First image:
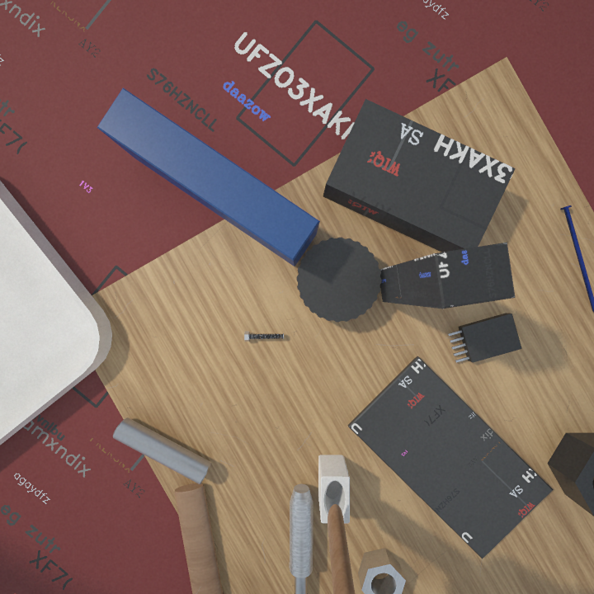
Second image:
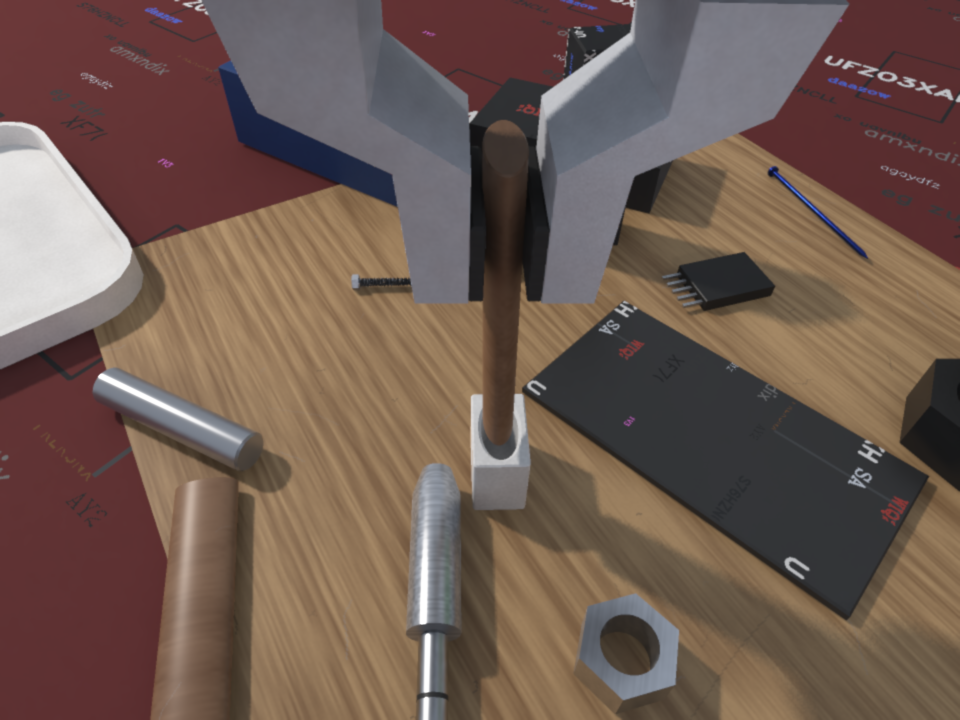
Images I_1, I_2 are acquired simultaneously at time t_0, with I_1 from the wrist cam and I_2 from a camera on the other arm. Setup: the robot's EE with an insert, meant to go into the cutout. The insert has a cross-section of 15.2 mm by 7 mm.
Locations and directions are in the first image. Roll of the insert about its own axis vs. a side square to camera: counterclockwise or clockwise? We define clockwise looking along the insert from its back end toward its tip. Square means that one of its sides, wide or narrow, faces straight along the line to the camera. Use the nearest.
Clockwise
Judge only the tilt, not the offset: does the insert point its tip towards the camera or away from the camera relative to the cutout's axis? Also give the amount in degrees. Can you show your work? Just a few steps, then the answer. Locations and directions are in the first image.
If it were straight, the insert would be seen about 36° from end-on
It's seen about 38° from end-on
Its back end leans 38 - 36 = 2° away from the camera, so its tip points towards the camera
So: Towards, 2°
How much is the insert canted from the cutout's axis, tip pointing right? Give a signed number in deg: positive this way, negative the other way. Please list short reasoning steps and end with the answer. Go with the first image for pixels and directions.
Tip at [335, 520]
30 mm back along its center line: [343, 586]
If it were straight, that would be at [345, 583]
The difference has a component of 2.2 px left
At about 2.95 px/mm, that's 2.2 / 2.95 = 0.7 mm
Its back end leans asin(0.7 / 30) = 1° that way, so its tip points right
So: 1
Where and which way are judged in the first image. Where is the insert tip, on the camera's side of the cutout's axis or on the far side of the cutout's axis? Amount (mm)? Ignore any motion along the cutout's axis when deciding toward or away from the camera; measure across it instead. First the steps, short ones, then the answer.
The first image: tip at [335, 520], cutout at [335, 500]
The second image: tip at [497, 418], cutout at [499, 428]
Let g be the gap along the axis, d the offset away from the first image's camera, and s the offset to the right in the first image
s ≈ -1.5 mm
In the first image it looks 7.2 mm out along the axis: 0.55 g + 0.83 d + 0.01 s = 7.2
In the second image it looks 2.2 mm out along the axis: 0.59 g - 0.78 d + 0.21 s = 2.2
Solving: g = 8.4 mm, d = 3.1 mm
So: Far side, 3.1 mm
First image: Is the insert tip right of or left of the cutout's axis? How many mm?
Left, 1.5 mm
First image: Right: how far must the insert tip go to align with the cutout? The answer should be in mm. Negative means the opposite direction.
1.5
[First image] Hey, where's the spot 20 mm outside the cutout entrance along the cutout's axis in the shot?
[340, 533]
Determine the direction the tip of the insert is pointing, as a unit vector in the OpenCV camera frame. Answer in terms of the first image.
[0.03, -0.04, 1.00]
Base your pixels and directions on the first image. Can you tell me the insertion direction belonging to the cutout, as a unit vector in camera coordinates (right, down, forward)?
[0.01, -0.01, 1.00]
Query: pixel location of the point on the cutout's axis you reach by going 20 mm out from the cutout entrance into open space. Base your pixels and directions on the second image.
[503, 373]
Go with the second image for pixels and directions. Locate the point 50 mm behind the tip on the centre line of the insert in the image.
[502, 249]
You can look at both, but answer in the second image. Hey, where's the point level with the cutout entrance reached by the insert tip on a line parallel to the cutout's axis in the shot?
[496, 439]
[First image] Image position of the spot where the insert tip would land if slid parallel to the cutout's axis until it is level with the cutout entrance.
[333, 507]
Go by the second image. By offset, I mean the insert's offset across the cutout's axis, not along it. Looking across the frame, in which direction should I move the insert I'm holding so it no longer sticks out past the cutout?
To the right.
